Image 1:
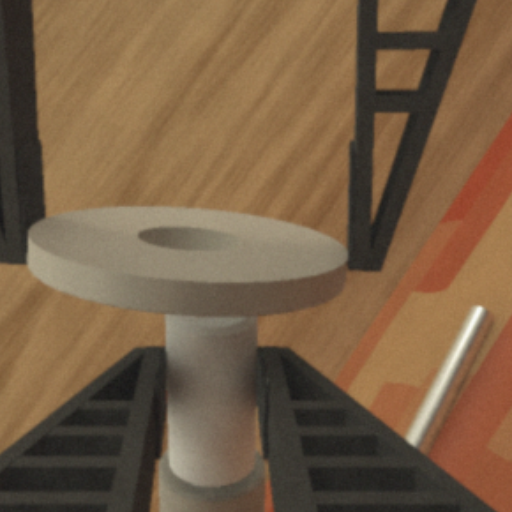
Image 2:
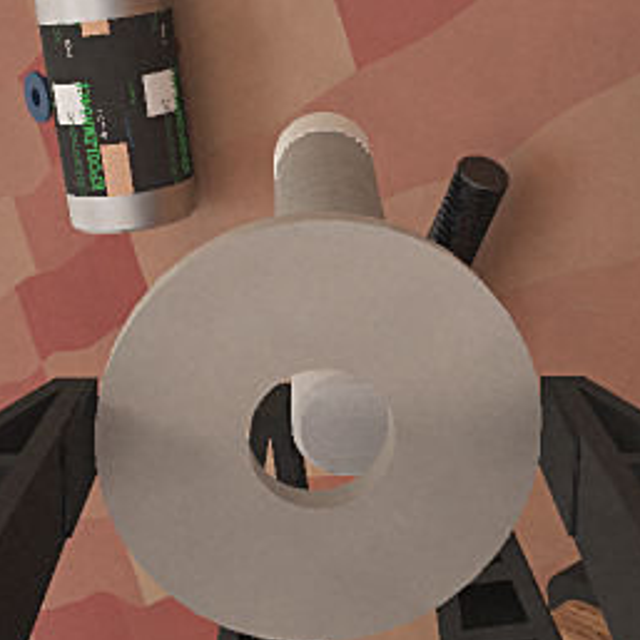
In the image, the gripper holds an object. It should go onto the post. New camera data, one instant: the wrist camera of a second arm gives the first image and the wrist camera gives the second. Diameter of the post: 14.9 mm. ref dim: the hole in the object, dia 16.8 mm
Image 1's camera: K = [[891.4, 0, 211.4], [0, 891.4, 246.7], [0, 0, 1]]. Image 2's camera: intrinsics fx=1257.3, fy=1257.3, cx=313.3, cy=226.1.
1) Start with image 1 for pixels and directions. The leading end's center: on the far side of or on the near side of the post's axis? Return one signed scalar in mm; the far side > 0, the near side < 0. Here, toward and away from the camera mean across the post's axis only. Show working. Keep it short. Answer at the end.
Image 1: leading end at (187, 268), post at (211, 308)
Image 2: leading end at (317, 423), post at (352, 429)
Let g be the gap along the axis, d the offset away from image 1's camera, and s the offset to the right in image 1
s ≈ -3.8 mm
In image 1 it looks 6.5 mm out along the axis: 0.89 g + 0.45 d + 0.01 s = 6.5
In image 2 it looks -1.1 mm out along the axis: 0.53 g - 0.85 d - 0.03 s = -1.1
Solving: g = 5.0 mm, d = 4.6 mm
=> 4.6
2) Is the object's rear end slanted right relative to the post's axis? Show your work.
Leading end at (187, 268)
10 mm back along its center line: (191, 207)
If it were straight, that would be at (186, 210)
The difference has a component of 5.0 px right
At about 6.31 px/mm, that's 5.0 / 6.31 = 0.8 mm
Its rear end leans asin(0.8 / 10) = 5° that way, so its leading end points left
=> Yes
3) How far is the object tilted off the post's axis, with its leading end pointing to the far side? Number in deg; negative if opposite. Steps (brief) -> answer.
If it were straight, the object would be seen about 66° from end-on
It's seen about 75° from end-on
Its rear end leans 75 - 66 = 9° to the far side, so its leading end points to the near side
=> -9
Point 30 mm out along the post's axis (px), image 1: (211, 125)
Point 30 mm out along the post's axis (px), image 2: (370, 589)
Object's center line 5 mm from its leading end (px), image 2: (321, 439)
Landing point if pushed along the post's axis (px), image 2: (316, 401)
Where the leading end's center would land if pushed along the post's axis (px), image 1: (187, 296)
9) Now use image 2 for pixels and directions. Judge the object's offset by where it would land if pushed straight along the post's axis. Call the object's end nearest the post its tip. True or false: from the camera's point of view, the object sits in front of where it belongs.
True
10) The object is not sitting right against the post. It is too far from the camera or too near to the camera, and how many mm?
Too near to the camera, by 4.3 mm.
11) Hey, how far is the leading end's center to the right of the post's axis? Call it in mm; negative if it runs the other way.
-4.1
